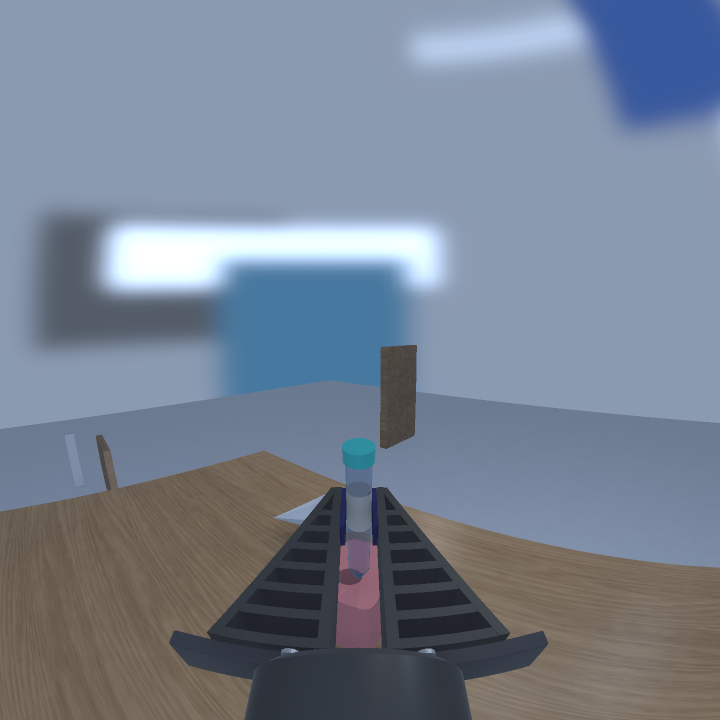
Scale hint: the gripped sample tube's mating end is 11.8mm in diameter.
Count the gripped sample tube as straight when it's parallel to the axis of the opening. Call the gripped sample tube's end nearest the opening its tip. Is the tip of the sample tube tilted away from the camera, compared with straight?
Yes
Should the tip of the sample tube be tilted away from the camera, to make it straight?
No
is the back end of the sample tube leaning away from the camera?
no
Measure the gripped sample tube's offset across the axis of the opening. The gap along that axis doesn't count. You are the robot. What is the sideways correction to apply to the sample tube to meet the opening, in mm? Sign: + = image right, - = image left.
-5.7 mm
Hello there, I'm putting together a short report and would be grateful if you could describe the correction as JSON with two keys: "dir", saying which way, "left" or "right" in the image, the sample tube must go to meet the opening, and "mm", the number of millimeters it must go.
{"dir": "left", "mm": 5.7}
